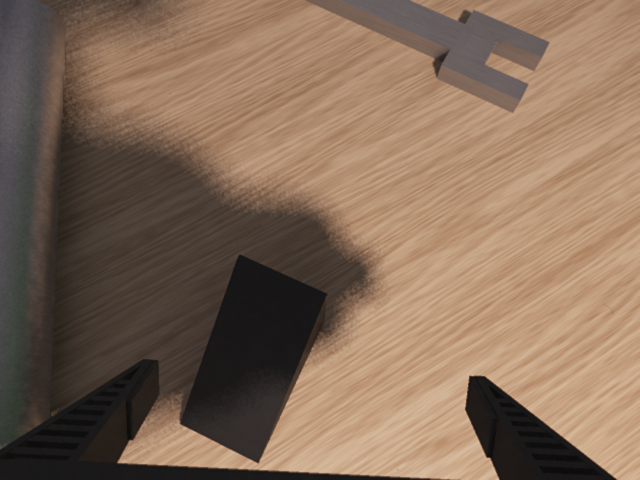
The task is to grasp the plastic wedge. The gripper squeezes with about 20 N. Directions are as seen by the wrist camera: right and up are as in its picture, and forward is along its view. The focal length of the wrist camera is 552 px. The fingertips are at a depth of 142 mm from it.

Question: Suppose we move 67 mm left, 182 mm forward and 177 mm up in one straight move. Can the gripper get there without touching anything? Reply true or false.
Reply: false
